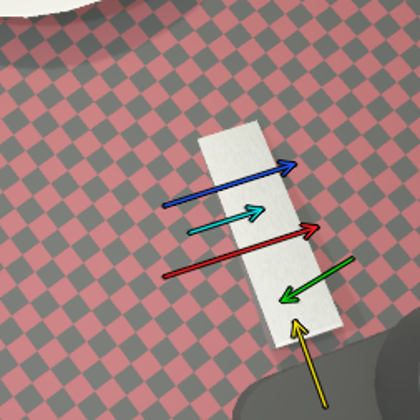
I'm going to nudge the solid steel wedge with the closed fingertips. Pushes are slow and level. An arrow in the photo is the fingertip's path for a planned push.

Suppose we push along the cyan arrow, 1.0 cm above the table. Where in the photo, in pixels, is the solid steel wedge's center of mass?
(275, 258)

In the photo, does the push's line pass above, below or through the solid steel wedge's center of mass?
Above it

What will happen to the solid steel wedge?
It slides, and turns clockwise by about 20° (seen from above).
